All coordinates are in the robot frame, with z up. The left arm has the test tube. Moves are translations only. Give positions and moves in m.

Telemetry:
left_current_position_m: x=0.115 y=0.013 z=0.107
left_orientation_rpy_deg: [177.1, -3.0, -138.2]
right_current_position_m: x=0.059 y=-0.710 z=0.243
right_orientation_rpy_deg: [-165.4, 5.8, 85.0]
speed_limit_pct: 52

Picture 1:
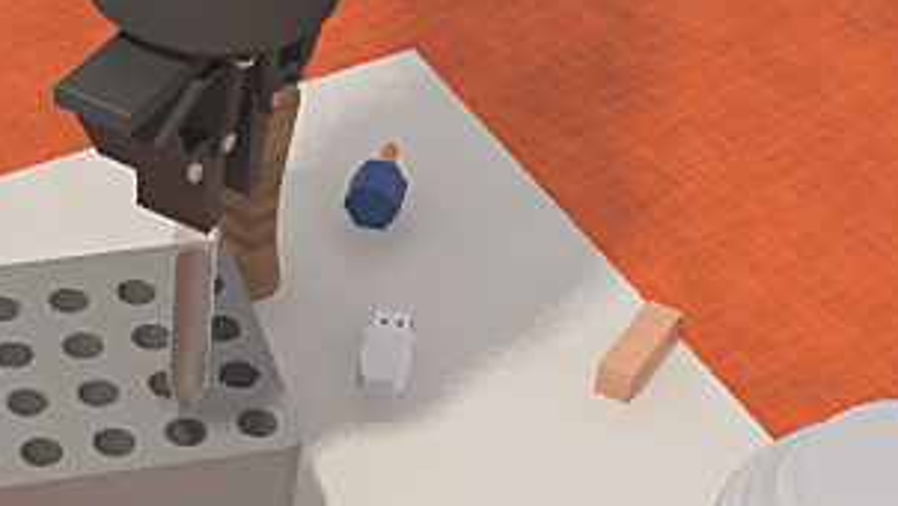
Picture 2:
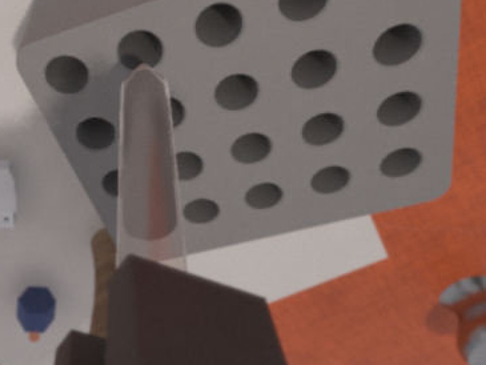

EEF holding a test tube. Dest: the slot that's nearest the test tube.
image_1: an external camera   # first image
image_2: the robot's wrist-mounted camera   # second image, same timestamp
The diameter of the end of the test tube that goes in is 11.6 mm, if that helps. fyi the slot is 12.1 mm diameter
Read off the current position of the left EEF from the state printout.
x=0.115 y=0.013 z=0.107
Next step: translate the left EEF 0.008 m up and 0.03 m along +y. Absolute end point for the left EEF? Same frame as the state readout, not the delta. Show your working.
Now at x=0.115 y=0.013 z=0.107
Move by x=0.000 y=0.030 z=0.008
x: 0.115 + 0.000 = 0.115
y: 0.013 + 0.030 = 0.043
z: 0.107 + 0.008 = 0.115
Answer: x=0.115 y=0.043 z=0.115
